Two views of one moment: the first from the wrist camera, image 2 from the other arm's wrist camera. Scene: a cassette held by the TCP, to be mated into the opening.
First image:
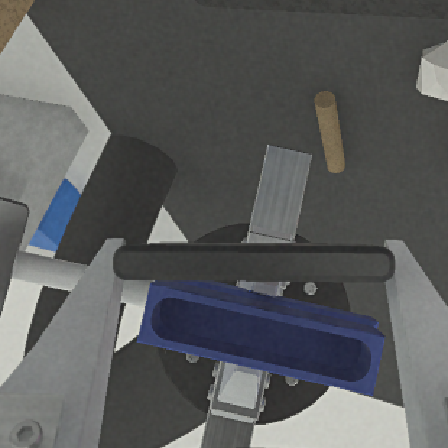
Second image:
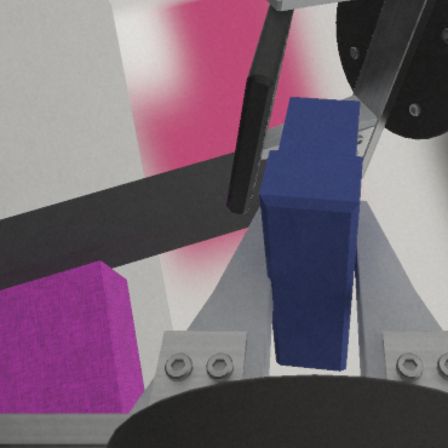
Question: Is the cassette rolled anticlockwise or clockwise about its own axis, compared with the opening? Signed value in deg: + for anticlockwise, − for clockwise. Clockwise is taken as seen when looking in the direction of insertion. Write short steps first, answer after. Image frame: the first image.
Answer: Across its leading end, its midline runs from (158, 255) to (359, 256)
Matched to the opening, that would run from (161, 234) to (357, 278)
So it's rolled about 12° anticlockwise
Answer: 12

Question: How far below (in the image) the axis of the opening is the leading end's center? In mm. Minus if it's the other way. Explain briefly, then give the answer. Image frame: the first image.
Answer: Leading end at (258, 256), opening at (260, 339)
Gap along the axis ≈ 6.4 mm
Pushed straight in, it lands at (258, 255)
Its miss has a component of 83.9 px toward the top of the picture
Scale that way ≈ 3.64 px/mm
Offset = 83.9 / 3.64 = 23.0 mm
Answer: -23.0

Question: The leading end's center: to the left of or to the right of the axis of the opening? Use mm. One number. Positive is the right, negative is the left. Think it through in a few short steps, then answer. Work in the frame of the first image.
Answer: Leading end at (258, 256), opening at (260, 339)
Gap along the axis ≈ 6.4 mm
Pushed straight in, it lands at (258, 255)
Its miss has a component of 2.2 px to the left
Scale that way ≈ 3.61 px/mm
Offset = 2.2 / 3.61 = 0.6 mm
Answer: -0.6

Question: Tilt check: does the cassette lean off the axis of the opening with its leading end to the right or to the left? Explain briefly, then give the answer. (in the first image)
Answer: Leading end at (258, 256)
30 mm back along its center line: (255, 260)
If it were straight, that would be at (259, 261)
The difference has a component of 4.5 px to the left
At about 4.45 px/mm, that's 4.5 / 4.45 = 1.0 mm
Its back end leans asin(1.0 / 30) = 2° that way, so its leading end points to the right
Answer: right

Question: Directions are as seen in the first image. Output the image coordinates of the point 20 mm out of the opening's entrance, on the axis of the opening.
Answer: (261, 352)

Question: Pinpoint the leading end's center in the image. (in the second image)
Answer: (246, 156)

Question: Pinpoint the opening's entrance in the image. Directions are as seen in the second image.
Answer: (323, 192)

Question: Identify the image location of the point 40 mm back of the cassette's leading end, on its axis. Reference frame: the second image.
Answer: (269, 69)

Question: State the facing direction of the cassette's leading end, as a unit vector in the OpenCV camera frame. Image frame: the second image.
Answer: [-0.11, 0.72, -0.69]

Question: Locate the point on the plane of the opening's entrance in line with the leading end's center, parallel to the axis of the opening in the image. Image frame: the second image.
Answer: (242, 172)

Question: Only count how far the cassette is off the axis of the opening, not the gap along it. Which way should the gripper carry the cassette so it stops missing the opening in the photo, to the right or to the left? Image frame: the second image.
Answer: It should carry it to the right.

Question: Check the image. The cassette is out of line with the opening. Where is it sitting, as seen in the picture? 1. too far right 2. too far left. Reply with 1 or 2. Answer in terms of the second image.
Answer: 2

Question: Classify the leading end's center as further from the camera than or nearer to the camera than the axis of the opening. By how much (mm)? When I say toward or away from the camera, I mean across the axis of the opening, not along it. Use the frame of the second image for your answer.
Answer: nearer, 1.7 mm

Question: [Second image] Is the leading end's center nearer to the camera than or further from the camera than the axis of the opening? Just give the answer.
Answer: nearer
